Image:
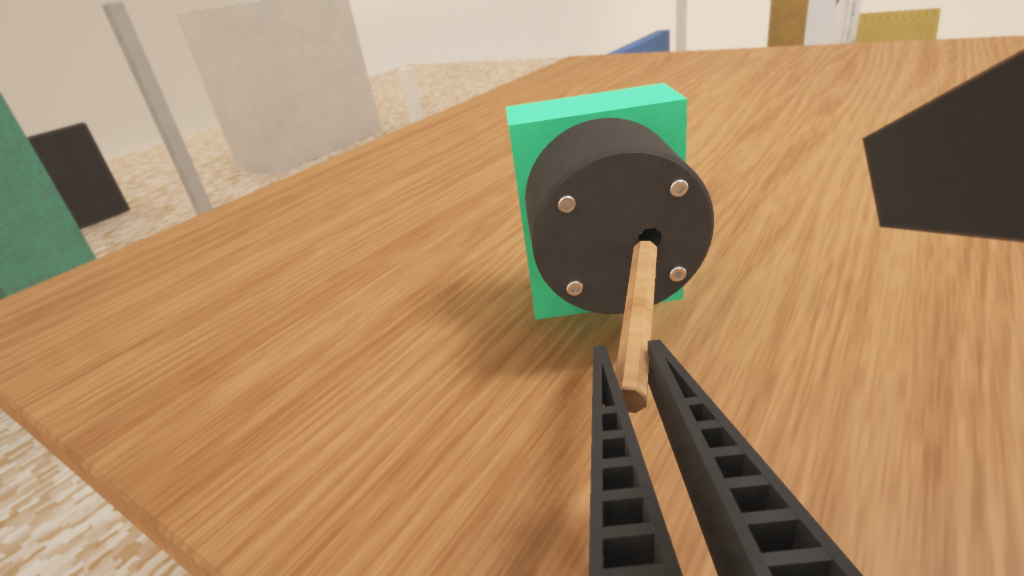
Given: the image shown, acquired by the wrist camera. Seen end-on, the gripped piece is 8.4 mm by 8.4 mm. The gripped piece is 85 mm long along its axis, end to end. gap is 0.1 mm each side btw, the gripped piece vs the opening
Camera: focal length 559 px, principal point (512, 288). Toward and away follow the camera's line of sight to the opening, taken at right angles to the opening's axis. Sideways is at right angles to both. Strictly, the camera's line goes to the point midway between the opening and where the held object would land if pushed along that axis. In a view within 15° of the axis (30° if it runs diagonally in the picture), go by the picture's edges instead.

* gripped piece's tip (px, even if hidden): (645, 250)
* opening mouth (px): (650, 239)
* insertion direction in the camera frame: [-0.04, -0.50, 0.86]
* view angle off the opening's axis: 30°
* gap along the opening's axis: 0.27 cm
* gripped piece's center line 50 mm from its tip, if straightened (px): (686, 324)
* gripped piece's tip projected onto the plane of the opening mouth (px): (643, 247)

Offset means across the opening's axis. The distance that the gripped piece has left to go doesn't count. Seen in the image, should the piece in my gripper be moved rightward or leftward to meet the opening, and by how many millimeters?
Rightward, 3.6 mm

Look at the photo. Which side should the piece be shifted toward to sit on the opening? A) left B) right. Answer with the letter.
B

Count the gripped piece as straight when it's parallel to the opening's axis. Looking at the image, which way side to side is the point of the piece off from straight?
Right

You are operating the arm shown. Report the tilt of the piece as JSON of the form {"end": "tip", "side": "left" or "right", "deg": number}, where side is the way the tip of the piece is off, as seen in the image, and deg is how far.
{"end": "tip", "side": "right", "deg": 14}

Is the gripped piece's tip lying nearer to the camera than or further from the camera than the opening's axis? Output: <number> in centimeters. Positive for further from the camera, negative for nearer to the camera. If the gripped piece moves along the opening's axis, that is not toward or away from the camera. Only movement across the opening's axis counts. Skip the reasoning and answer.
+0.17

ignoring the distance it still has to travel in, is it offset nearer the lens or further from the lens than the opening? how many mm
further from the lens, 1.7 mm
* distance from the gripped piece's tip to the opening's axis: 0.40 cm
